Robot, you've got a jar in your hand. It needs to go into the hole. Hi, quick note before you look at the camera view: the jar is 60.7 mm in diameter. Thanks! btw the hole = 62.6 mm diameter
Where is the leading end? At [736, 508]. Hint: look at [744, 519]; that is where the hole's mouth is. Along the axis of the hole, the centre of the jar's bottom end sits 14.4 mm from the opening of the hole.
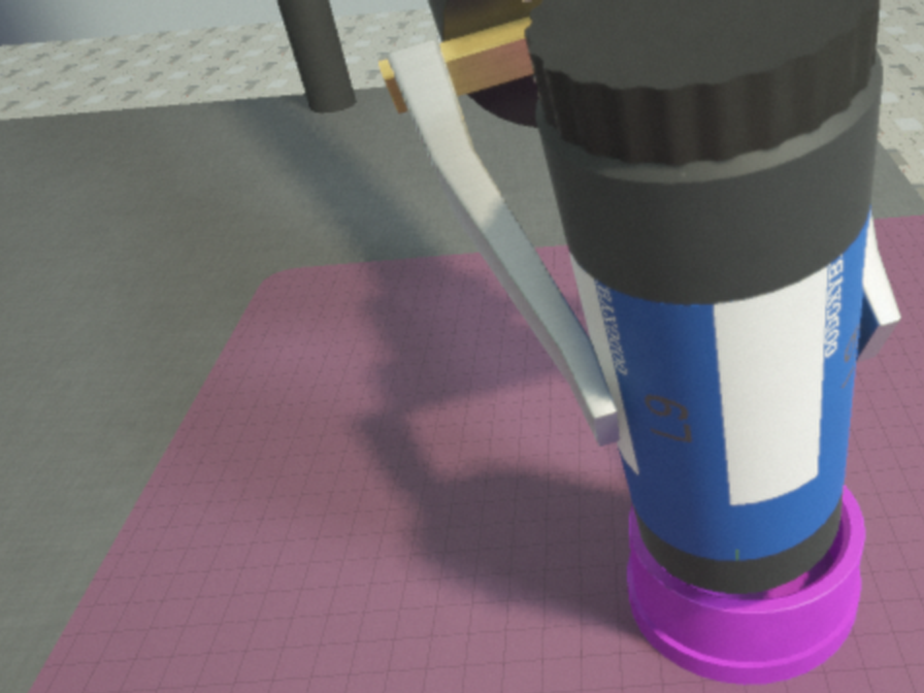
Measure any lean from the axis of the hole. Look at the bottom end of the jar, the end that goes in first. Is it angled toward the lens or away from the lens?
away
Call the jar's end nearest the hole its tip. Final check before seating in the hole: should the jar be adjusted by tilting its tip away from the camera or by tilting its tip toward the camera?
It should be adjusted by tilting its tip 10° toward the camera.
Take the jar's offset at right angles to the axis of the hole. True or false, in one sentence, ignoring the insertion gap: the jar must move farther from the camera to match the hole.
True, it must move farther from the camera.
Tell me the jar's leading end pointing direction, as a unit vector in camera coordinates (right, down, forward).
[0.16, 0.61, 0.78]
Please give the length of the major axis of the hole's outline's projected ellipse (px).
196
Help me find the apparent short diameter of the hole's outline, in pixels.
140
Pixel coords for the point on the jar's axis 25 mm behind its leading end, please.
[732, 457]
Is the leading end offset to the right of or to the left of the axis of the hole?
Left
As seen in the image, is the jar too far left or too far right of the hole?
Too far left
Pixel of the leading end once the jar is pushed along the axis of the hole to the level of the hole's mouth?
[735, 541]
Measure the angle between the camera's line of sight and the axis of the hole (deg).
44
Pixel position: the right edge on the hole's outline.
[844, 524]
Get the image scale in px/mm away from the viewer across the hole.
2.2
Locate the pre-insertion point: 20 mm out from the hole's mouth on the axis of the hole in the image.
[747, 473]
